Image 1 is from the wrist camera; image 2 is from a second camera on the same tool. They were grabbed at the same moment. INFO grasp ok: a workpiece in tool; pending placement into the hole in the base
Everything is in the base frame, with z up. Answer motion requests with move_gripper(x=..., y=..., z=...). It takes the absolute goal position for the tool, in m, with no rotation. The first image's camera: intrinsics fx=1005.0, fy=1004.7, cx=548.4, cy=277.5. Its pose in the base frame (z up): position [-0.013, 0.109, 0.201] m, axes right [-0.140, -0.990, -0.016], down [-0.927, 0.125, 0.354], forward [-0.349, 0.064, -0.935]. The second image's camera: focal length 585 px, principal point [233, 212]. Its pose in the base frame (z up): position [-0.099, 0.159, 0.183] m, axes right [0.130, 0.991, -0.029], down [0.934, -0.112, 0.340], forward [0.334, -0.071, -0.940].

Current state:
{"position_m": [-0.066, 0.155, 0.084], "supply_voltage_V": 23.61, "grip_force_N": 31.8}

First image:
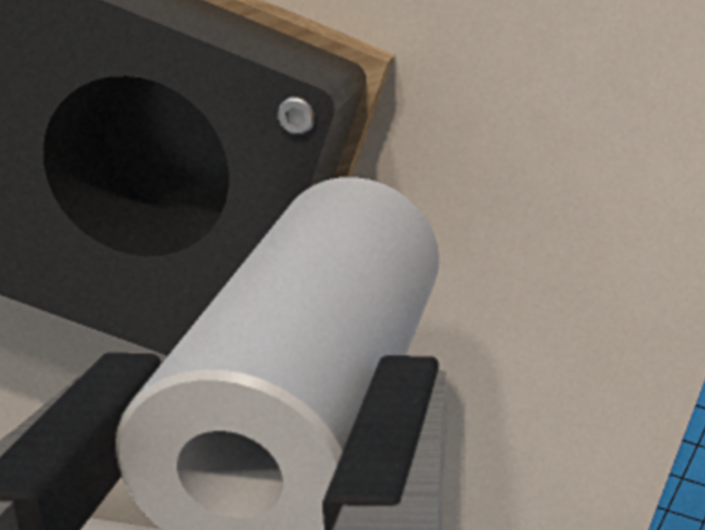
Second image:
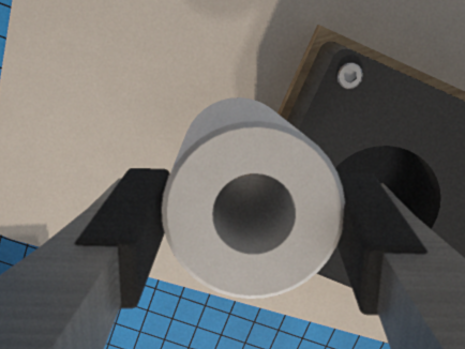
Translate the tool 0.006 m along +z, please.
move_gripper(x=-0.066, y=0.155, z=0.090)
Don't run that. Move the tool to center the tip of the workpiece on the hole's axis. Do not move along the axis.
move_gripper(x=-0.047, y=0.190, z=0.084)
